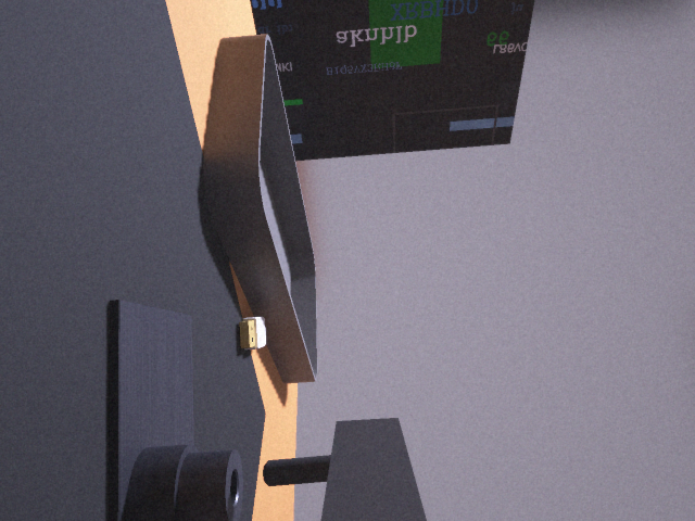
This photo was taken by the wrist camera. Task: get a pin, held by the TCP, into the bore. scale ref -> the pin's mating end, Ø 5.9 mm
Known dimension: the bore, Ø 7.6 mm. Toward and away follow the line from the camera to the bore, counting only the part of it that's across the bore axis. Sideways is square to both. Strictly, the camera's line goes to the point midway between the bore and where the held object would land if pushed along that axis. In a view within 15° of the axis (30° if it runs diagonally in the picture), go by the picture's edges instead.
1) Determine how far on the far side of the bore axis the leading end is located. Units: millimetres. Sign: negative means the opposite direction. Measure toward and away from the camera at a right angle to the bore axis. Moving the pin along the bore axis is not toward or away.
-1.0
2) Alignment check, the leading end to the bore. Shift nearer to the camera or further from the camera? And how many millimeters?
1.0 mm further
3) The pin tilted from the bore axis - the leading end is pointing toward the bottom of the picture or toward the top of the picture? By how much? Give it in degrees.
1 degree down
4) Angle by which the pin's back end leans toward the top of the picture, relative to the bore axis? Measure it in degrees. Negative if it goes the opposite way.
+1
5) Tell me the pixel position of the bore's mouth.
[234, 487]
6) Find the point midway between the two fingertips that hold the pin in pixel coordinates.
[369, 458]
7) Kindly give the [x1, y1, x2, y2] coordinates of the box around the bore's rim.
[230, 470, 238, 504]
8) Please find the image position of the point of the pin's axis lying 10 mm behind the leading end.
[305, 470]
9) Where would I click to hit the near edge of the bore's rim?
[230, 487]
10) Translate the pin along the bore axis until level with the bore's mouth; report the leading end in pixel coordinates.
[233, 475]
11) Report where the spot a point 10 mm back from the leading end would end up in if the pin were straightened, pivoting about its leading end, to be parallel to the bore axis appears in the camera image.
[305, 470]
